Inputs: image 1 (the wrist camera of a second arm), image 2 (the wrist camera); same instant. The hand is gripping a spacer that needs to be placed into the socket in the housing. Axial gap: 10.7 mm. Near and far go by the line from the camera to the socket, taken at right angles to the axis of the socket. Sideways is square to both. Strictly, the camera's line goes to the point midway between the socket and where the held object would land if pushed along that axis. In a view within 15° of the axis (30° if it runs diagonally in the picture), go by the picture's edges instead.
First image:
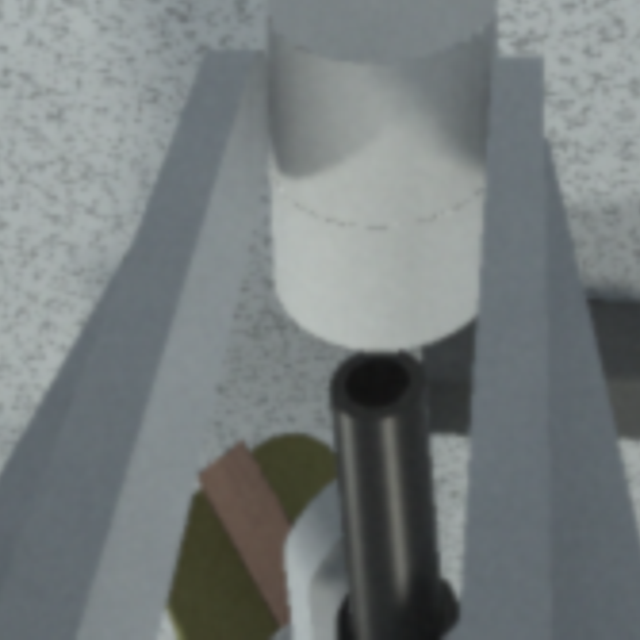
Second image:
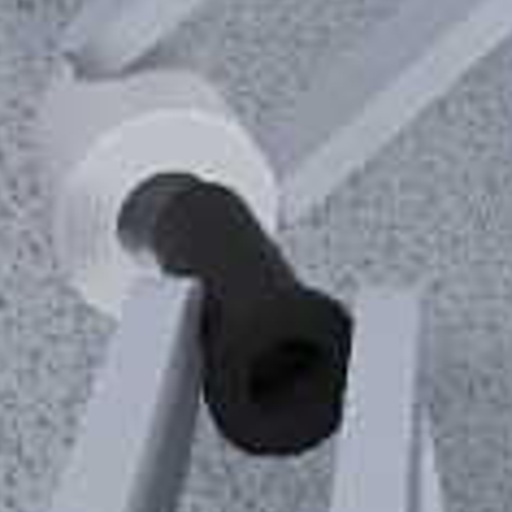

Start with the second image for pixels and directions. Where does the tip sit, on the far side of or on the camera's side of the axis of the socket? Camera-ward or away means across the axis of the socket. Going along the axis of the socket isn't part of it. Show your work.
The second image: tip at x=202, y=232, socket at x=169, y=221
The first image: tip at x=377, y=382, socket at x=387, y=269
Let g be the gap along the axis, d the offset away from the second image's camera, and s the offset to the right in the second image
s ≈ 2.4 mm
In the second image it looks 2.4 mm out along the axis: 0.37 g + 0.93 d - 0.02 s = 2.4
In the first image it looks 10.0 mm out along the axis: 0.78 g - 0.11 d + 0.62 s = 10.0
Solving: g = 10.7 mm, d = -1.6 mm
Answer: camera's side

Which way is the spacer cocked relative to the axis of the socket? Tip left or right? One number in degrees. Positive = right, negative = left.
-2

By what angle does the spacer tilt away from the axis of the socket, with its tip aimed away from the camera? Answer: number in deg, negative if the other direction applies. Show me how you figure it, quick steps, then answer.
Tip at x=202, y=232
30 mm back along its center line: x=288, y=376
If it were straight, that would be at x=270, y=365
The difference has a component of 19.4 px away from the camera
At about 11.86 px/mm, that's 19.4 / 11.86 = 1.6 mm
Its back end leans asin(1.6 / 30) = 3° that way, so its tip points towards the camera
Answer: -3

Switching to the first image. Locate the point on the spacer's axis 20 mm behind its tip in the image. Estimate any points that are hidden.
x=392, y=553

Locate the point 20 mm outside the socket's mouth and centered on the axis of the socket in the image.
x=390, y=440

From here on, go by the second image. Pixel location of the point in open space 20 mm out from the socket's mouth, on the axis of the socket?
x=204, y=298

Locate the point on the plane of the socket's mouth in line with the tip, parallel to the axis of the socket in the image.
x=183, y=195

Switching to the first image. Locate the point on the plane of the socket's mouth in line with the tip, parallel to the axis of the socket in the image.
x=375, y=288
